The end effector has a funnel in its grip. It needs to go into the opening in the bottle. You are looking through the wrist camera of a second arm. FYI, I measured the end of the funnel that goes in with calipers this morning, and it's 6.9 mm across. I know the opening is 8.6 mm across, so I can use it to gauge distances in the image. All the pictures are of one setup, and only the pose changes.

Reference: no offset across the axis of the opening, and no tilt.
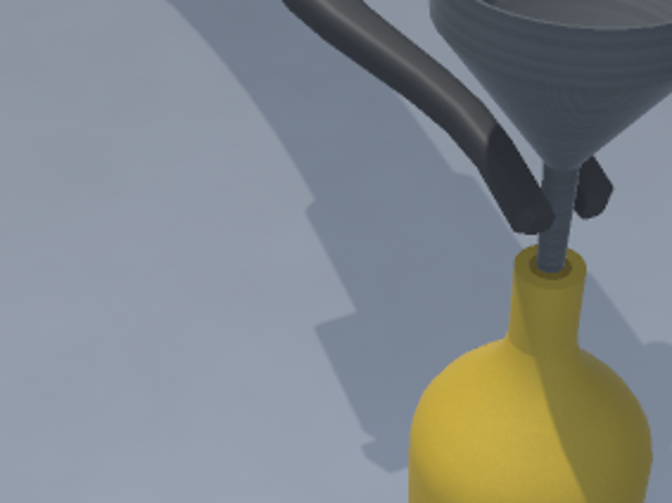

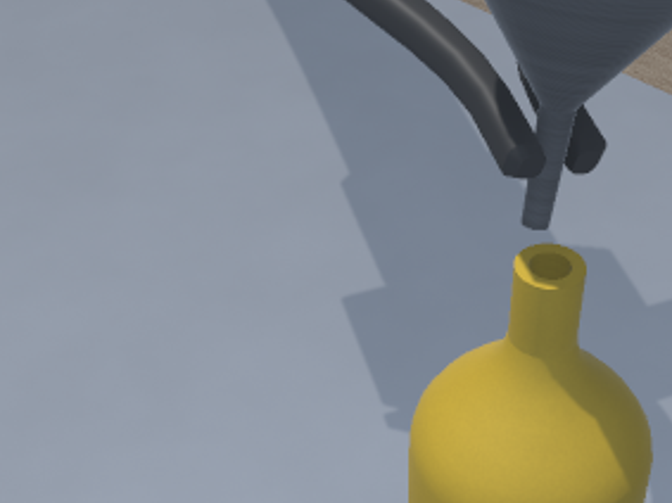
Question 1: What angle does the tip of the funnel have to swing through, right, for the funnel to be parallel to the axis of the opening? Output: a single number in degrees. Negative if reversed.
4.7

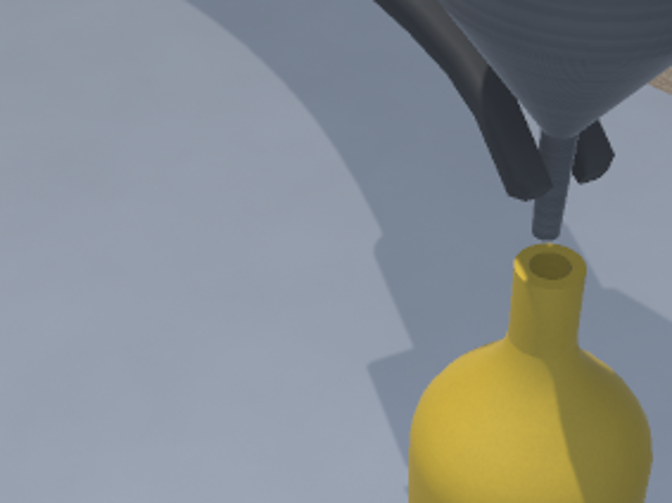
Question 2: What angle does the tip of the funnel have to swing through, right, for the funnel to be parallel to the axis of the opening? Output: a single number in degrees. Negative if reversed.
1.3

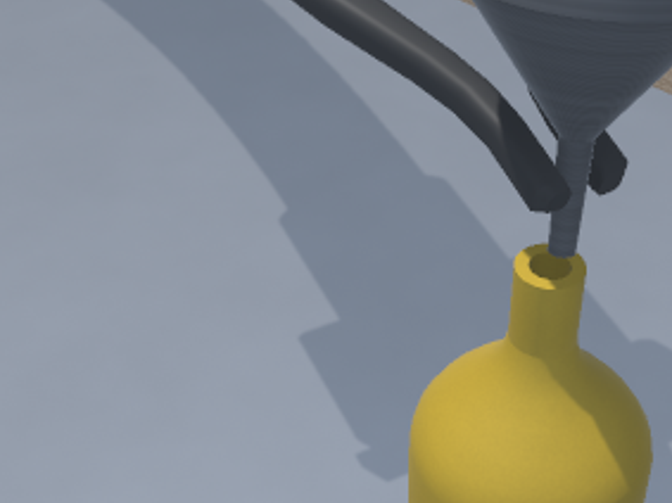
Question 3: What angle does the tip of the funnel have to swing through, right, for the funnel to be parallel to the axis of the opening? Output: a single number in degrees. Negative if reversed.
0.6

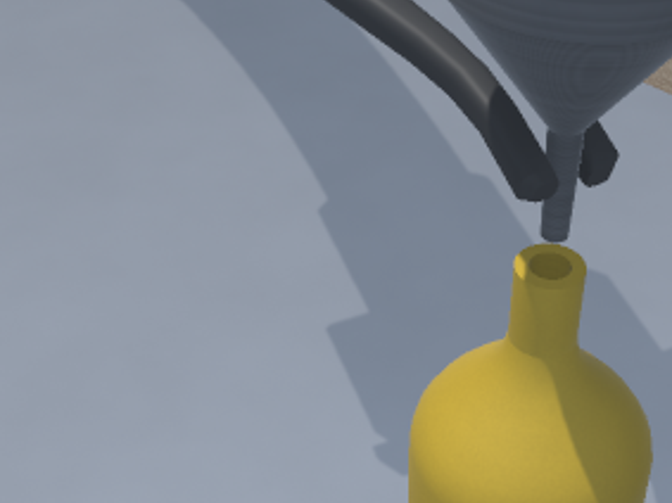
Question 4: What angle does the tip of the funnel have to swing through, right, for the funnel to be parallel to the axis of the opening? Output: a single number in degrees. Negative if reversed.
-0.1
